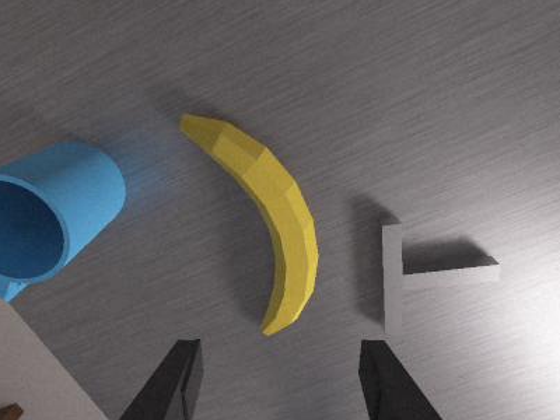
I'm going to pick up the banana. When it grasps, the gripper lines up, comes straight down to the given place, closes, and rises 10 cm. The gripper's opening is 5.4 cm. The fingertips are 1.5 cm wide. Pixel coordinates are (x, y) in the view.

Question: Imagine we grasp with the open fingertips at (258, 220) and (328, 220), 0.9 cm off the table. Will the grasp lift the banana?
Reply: Yes
